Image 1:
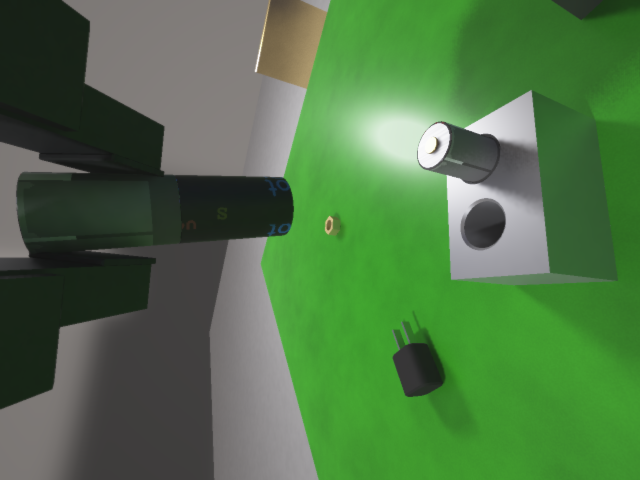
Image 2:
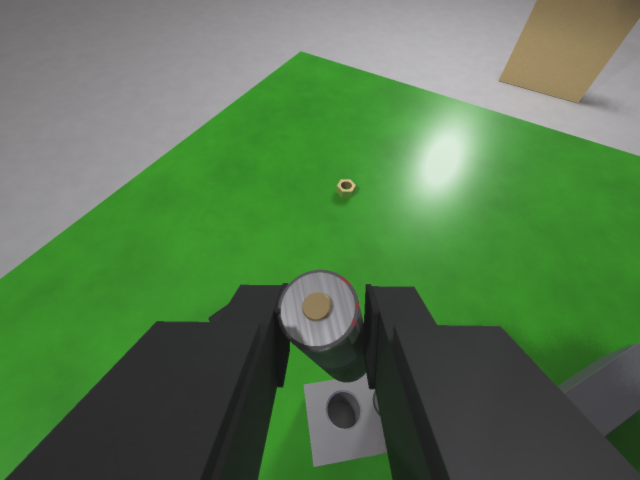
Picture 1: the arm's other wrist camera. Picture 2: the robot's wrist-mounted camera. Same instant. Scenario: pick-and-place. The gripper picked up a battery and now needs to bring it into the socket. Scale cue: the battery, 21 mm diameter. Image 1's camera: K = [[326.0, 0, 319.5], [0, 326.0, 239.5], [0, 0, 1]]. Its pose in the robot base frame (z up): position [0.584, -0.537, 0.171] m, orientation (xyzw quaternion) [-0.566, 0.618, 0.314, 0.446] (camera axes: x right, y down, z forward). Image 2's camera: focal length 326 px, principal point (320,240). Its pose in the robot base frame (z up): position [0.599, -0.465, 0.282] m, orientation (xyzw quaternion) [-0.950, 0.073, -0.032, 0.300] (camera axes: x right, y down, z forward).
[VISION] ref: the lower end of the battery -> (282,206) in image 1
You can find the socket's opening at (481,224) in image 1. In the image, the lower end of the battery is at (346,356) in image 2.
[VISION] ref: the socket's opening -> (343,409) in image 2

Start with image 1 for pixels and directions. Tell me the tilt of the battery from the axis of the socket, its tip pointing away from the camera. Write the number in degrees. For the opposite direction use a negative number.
8

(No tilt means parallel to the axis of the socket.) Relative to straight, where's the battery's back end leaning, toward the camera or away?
It's leaning toward the camera.

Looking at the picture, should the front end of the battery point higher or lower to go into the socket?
lower

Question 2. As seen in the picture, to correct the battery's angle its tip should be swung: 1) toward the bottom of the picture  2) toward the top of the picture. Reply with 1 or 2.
1

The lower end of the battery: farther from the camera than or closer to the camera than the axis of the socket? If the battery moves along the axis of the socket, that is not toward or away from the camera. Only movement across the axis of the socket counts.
farther

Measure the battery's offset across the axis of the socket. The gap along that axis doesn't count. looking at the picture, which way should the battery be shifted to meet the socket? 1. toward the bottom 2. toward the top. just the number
2

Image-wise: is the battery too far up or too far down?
Too far down
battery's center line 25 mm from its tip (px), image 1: (210,208)
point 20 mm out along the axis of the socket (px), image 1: (448,217)
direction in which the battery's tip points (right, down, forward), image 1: [0.87, -0.08, 0.50]
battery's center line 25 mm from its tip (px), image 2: (339,344)
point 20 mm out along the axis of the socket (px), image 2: (346,404)
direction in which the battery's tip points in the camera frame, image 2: [0.17, 0.48, 0.86]
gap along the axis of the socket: 91.1 mm
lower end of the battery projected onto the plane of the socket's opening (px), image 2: (335,395)
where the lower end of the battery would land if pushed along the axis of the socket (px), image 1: (465,236)

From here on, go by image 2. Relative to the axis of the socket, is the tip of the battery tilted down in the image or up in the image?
up

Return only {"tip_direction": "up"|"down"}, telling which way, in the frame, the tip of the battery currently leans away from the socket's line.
{"tip_direction": "up"}
